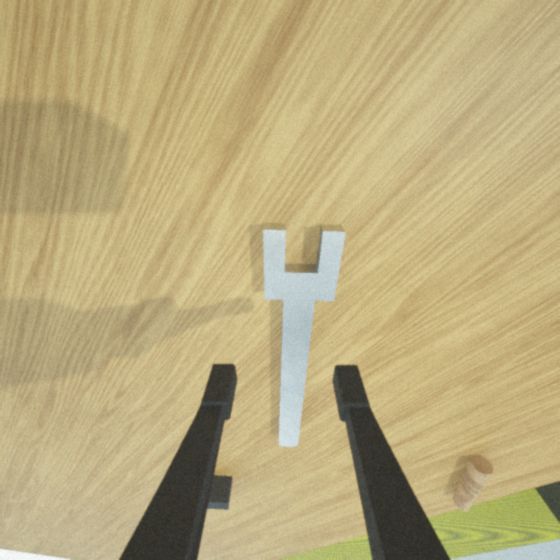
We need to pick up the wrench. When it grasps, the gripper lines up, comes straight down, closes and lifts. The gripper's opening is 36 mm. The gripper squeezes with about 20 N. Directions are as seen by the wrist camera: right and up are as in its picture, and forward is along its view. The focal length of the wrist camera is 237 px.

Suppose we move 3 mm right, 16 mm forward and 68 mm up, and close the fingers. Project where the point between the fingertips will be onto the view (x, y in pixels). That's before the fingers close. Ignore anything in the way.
(291, 205)

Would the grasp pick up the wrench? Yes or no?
No
